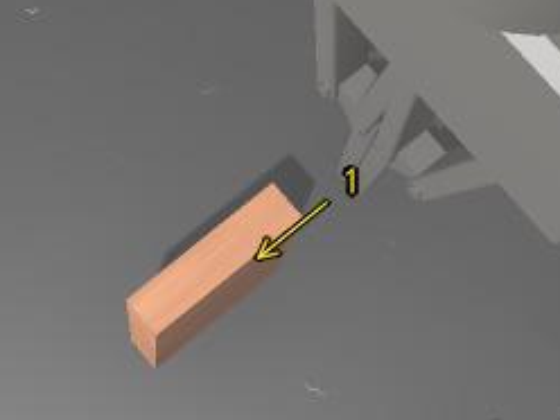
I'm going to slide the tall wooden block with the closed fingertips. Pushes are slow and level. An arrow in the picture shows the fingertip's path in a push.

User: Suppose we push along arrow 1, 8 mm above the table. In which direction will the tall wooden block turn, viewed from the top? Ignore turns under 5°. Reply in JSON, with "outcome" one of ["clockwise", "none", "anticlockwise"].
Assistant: {"outcome": "none"}
